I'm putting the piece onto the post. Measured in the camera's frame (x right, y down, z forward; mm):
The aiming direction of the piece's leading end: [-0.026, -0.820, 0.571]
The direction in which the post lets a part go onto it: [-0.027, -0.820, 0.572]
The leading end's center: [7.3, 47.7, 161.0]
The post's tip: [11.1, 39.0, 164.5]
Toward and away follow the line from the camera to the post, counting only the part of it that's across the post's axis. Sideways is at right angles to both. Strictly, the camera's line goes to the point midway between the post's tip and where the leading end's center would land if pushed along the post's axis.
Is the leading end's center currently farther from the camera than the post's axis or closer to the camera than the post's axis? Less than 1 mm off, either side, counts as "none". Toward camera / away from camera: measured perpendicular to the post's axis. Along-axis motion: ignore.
Farther
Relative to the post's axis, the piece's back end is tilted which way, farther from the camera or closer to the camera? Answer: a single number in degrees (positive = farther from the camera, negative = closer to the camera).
0
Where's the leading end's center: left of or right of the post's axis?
Left
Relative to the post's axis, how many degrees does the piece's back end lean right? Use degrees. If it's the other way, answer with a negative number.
0
